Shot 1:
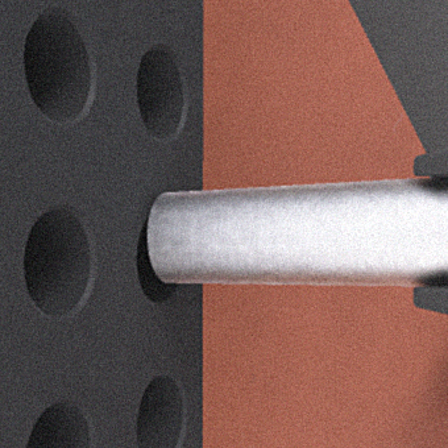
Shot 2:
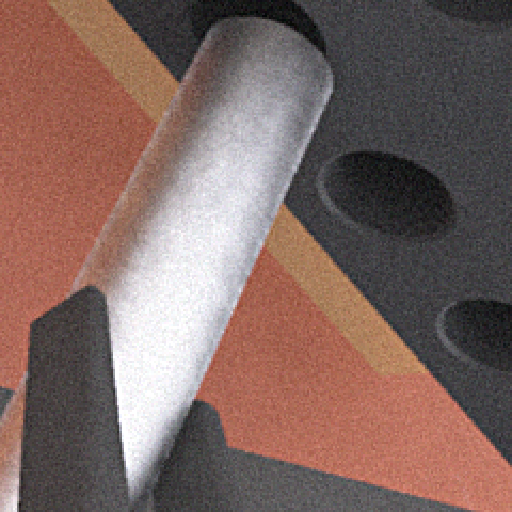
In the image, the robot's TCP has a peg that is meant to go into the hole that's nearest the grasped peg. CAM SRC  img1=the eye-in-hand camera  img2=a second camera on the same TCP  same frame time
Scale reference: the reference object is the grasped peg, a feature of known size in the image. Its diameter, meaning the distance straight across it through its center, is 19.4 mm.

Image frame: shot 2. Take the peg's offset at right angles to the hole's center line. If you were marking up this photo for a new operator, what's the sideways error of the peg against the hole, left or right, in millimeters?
Right, 3.4 mm
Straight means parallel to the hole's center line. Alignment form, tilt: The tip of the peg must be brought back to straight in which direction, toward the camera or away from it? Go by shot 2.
The tip must be brought back 5° away from the camera.
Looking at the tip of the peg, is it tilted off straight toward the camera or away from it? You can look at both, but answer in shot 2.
Toward
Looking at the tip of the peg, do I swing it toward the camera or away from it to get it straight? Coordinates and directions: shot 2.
Away
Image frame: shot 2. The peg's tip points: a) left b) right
b
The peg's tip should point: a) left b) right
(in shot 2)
a
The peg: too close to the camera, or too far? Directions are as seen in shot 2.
Too far
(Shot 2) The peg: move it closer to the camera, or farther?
Closer
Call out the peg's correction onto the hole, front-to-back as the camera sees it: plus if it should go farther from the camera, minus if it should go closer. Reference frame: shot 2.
-2.6 mm
